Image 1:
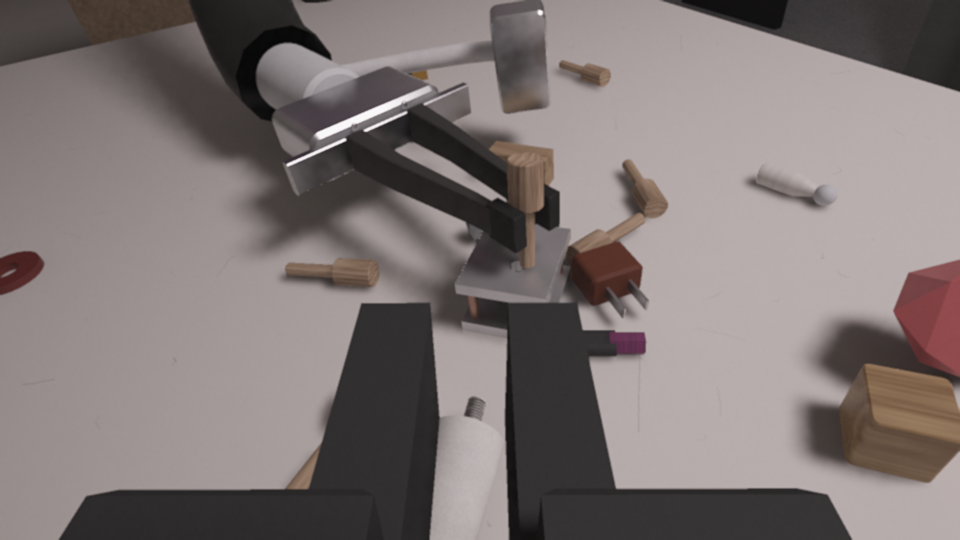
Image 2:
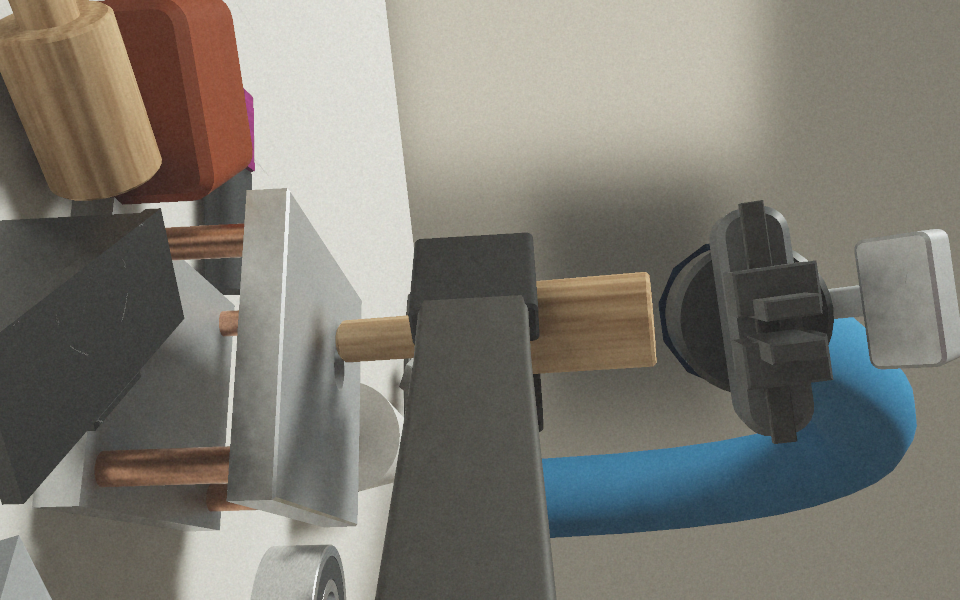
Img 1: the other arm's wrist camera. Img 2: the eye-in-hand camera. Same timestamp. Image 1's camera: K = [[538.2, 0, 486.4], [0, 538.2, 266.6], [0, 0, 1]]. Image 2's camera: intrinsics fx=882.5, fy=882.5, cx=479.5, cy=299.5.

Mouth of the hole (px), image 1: (517,266)
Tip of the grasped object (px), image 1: (527,265)
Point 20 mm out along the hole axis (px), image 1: (515,233)
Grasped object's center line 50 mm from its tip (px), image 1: (525,166)
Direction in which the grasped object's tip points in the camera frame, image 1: [0.06, 0.84, 0.54]
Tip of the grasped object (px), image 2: (341,341)
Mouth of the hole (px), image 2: (339,368)
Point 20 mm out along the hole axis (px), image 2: (453,363)
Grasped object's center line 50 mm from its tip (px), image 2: (631,320)
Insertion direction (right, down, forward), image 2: [-1.00, 0.05, 0.06]
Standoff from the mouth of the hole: 0.6 mm
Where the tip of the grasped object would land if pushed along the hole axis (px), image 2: (338,341)
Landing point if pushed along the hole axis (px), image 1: (527,265)
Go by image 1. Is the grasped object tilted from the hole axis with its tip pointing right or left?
Left
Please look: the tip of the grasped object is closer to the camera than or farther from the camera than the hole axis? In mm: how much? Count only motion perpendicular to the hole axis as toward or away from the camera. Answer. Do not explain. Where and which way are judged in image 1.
Closer, 0.1 mm
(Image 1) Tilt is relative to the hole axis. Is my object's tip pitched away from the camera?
No.
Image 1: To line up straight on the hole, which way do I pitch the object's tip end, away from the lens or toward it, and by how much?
Away from the lens, 8°
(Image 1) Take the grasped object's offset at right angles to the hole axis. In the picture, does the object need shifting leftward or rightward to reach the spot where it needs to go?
It needs shifting leftward.
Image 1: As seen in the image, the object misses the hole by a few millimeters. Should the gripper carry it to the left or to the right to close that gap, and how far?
To the left, 4.6 mm
